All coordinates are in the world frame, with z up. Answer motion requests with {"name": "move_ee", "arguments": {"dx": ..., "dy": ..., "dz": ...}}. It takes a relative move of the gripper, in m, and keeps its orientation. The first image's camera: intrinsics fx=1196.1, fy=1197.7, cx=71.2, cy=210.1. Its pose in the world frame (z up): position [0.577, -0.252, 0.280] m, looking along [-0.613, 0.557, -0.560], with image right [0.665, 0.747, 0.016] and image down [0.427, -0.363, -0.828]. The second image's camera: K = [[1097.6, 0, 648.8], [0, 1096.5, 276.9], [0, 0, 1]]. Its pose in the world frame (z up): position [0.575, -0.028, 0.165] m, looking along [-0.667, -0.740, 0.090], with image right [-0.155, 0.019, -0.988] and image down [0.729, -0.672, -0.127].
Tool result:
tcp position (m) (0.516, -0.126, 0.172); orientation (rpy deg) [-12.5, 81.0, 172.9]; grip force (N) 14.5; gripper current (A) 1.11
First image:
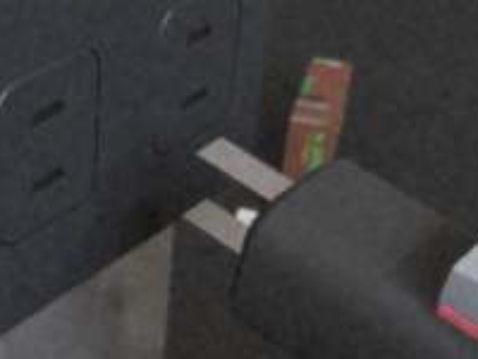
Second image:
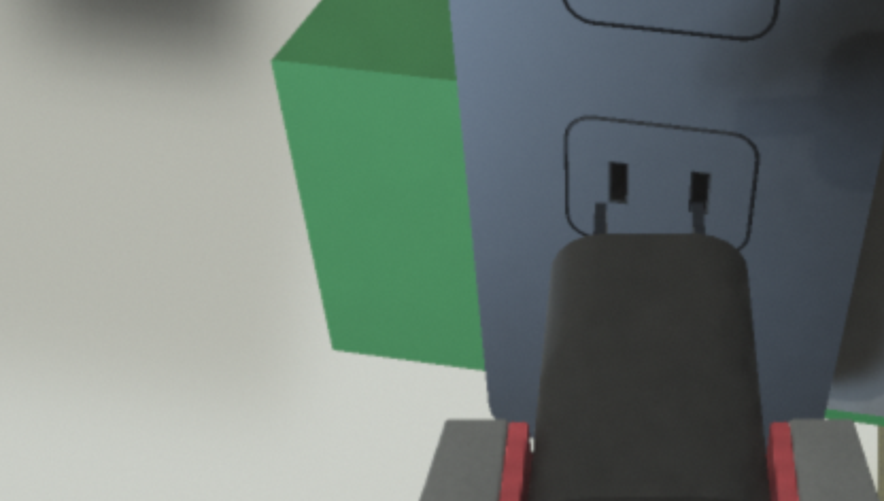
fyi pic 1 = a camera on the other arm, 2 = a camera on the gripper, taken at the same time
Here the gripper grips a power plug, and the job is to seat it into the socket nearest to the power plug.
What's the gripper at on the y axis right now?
-0.126
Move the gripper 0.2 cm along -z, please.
{"name": "move_ee", "arguments": {"dx": 0.000, "dy": 0.000, "dz": -0.002}}
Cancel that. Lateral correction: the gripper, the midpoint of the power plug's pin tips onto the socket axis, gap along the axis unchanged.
{"name": "move_ee", "arguments": {"dx": 0.001, "dy": -0.011, "dz": 0.001}}
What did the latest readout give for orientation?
[-12.5, 81.0, 172.9]
